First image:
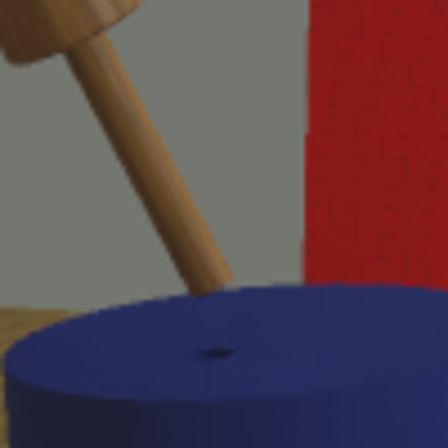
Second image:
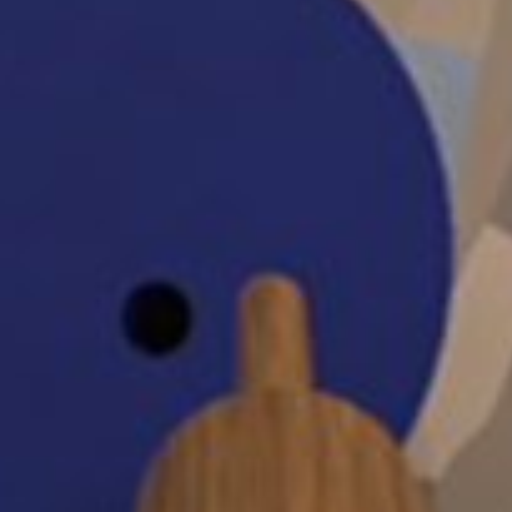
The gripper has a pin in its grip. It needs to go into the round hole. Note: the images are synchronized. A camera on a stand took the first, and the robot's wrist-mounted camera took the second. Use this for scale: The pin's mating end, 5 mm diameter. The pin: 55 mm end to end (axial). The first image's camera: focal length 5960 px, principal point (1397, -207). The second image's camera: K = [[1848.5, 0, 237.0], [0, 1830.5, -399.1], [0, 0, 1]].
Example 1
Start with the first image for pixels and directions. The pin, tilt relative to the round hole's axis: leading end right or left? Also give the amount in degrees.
right, 23°
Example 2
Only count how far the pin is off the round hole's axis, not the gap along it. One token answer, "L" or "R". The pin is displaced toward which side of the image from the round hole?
R
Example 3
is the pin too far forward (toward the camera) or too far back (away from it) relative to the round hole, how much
too far forward, 8.6 mm
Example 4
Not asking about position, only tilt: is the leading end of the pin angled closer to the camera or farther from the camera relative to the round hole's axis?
farther
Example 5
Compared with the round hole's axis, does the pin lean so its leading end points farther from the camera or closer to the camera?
farther
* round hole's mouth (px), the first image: (208, 354)
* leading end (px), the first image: (212, 287)
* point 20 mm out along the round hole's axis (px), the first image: (197, 175)
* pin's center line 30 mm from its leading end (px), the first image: (85, 45)
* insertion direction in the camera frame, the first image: [0.03, 0.99, 0.14]
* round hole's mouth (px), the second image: (156, 318)
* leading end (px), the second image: (270, 308)
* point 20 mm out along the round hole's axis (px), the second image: (142, 308)
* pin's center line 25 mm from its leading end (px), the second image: (277, 471)
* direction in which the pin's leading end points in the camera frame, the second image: [0.00, 0.00, 1.00]
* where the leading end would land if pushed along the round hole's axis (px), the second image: (269, 312)
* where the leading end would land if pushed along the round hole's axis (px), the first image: (217, 371)
